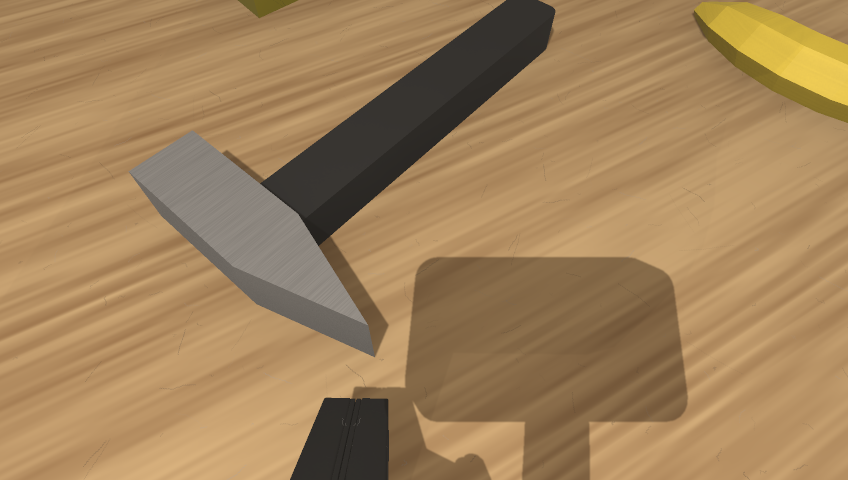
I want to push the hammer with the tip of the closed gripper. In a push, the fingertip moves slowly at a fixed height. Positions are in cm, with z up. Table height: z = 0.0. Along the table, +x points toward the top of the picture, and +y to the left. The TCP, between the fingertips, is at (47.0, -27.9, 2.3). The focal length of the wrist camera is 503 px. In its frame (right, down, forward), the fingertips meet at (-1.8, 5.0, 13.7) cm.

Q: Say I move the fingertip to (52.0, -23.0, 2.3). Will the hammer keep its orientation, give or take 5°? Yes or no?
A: Yes

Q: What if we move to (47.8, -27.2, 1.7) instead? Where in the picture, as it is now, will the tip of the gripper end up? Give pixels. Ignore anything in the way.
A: (338, 402)

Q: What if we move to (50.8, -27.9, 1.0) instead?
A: (369, 315)

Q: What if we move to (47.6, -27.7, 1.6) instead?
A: (355, 409)
